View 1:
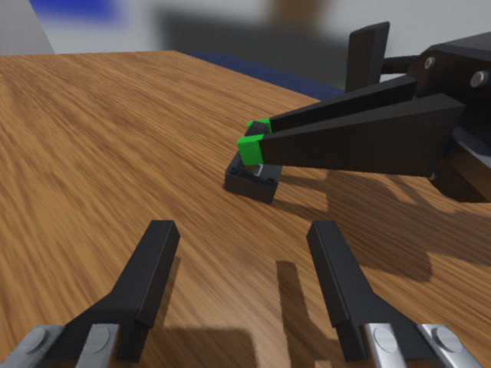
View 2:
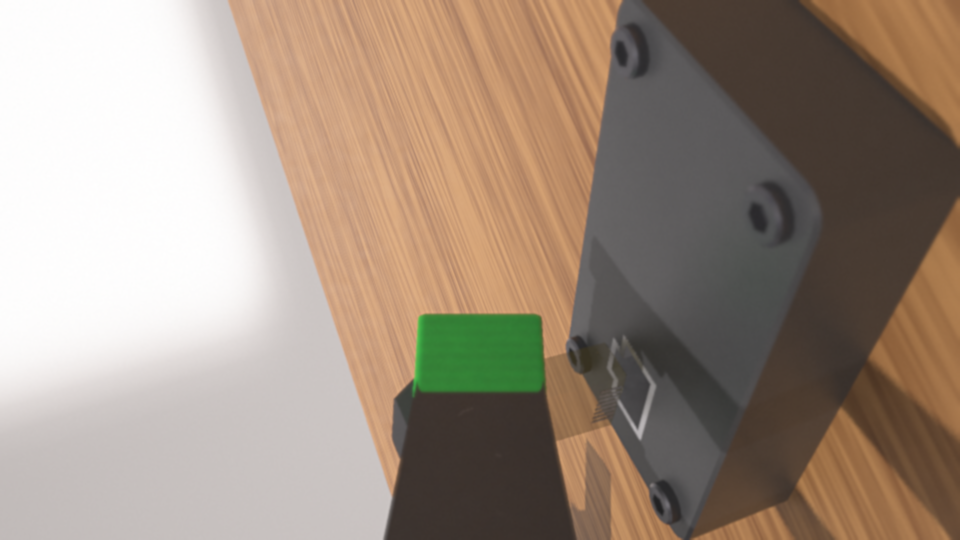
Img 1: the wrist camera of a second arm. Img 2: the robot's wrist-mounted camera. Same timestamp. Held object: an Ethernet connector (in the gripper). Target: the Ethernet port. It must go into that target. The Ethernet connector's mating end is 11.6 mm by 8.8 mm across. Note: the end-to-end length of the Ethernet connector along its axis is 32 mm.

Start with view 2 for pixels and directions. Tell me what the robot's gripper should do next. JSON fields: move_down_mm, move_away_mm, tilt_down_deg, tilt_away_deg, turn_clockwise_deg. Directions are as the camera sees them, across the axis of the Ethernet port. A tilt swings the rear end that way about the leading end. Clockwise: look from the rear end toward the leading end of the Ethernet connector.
{"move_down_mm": 1.7, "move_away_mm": -3.7, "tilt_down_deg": 3, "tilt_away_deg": 5, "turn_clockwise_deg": 3}
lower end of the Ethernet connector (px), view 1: (250, 167)
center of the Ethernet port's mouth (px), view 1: (254, 168)
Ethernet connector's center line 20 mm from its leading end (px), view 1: (255, 142)
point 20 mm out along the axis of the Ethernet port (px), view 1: (259, 145)
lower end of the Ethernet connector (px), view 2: (609, 383)
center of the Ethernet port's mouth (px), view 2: (632, 388)
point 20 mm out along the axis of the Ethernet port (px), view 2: (505, 432)
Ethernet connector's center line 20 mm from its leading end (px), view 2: (485, 418)
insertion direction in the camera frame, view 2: [0.93, -0.27, 0.26]
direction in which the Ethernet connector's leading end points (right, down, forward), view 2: [0.92, -0.20, 0.34]
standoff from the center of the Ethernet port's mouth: 1.7 mm
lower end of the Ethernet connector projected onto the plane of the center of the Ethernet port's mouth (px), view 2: (619, 380)
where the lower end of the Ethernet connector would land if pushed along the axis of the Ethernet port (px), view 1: (249, 169)
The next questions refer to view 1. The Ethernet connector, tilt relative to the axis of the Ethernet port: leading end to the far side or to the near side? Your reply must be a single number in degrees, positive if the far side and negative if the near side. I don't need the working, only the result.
-6
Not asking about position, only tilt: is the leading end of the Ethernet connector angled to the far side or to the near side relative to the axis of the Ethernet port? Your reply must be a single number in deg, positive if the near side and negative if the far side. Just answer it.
6
